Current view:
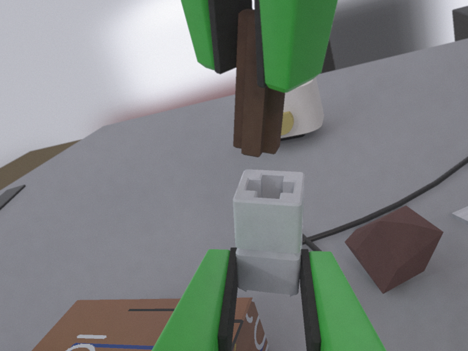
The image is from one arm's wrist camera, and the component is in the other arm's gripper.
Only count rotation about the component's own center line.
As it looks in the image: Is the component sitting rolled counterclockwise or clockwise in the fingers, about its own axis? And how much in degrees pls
counterclockwise, 27 degrees

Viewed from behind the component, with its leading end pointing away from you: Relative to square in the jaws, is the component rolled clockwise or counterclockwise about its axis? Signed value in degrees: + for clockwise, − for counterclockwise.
-27

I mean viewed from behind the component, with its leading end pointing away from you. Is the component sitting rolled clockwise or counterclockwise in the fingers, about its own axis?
counterclockwise

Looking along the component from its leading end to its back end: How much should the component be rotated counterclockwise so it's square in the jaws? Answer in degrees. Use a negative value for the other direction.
27
